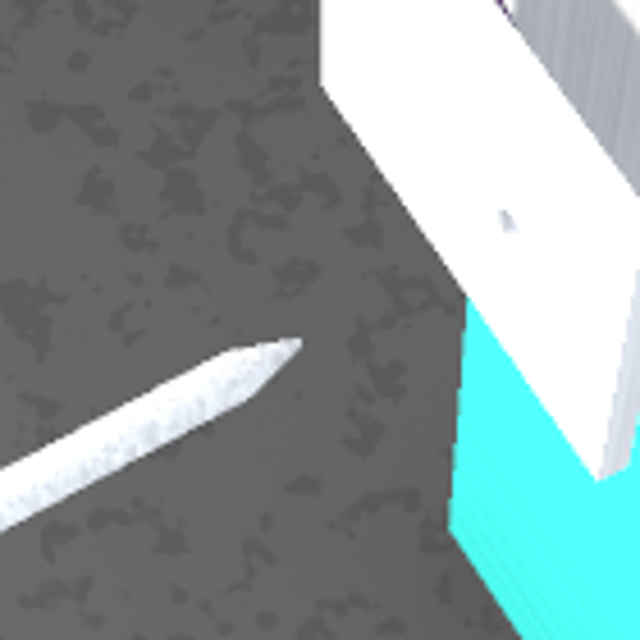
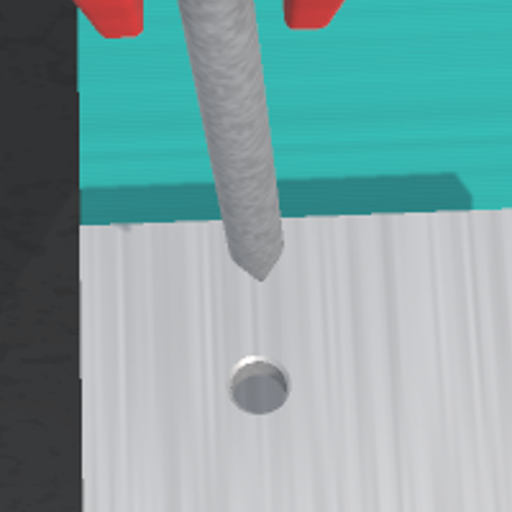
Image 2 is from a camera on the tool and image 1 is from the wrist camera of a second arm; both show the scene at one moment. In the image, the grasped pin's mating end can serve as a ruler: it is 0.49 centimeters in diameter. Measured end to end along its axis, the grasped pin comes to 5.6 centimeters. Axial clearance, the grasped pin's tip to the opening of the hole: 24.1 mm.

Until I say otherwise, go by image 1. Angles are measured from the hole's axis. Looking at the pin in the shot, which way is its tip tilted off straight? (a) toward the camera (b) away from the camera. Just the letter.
b
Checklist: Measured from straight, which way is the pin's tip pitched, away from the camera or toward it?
The tip is pitched 7° away from the camera.
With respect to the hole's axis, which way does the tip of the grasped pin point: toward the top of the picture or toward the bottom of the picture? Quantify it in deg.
1 degree up
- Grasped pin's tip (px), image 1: (300, 341)
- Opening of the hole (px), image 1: (512, 239)
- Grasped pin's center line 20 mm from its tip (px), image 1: (126, 434)
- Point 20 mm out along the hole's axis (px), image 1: (337, 326)
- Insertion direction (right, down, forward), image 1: [0.86, -0.47, 0.20]
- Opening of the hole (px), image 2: (258, 384)
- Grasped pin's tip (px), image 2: (261, 278)
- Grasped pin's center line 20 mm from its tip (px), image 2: (245, 178)
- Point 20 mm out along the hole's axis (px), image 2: (260, 292)
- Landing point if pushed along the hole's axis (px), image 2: (258, 391)
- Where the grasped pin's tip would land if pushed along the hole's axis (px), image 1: (512, 235)
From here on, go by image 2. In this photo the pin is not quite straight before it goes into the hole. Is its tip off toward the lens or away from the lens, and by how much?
Away from the lens, 6°
